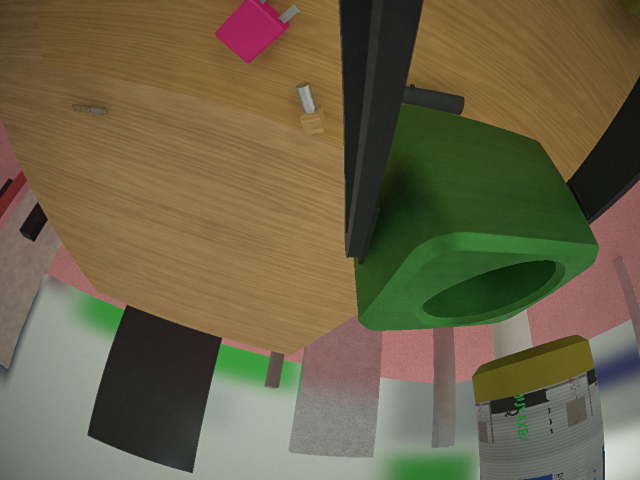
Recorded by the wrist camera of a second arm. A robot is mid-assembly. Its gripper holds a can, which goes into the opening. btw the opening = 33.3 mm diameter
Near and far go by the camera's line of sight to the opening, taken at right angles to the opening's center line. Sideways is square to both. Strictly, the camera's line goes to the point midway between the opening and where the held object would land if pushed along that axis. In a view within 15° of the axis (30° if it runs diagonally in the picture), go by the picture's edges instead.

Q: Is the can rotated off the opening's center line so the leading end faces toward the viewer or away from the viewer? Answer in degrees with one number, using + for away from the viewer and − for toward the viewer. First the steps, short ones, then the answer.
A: If it were straight, the can would be seen about 86° from end-on
It's seen about 86° from end-on
Its tail end leans 86 - 86 = 0°
Answer: 0
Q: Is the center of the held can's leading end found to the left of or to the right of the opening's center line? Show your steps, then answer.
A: Leading end at [529, 353], opening at [493, 300]
Gap along the axis ≈ 13.9 mm
Pushed straight in, it lands at [515, 296]
Its miss has a component of 22.7 px to the right
Scale that way ≈ 4.15 px/mm
Offset = 22.7 / 4.15 = 5.5 mm
Answer: Right
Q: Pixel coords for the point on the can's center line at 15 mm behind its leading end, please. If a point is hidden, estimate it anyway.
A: [539, 418]
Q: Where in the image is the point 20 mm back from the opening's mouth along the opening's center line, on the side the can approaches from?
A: [510, 386]
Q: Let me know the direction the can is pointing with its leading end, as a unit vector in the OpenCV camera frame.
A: [-0.02, -0.84, 0.54]
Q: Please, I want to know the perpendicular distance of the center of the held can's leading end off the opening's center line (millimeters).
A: 6.3
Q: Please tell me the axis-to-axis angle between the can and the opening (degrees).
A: 0
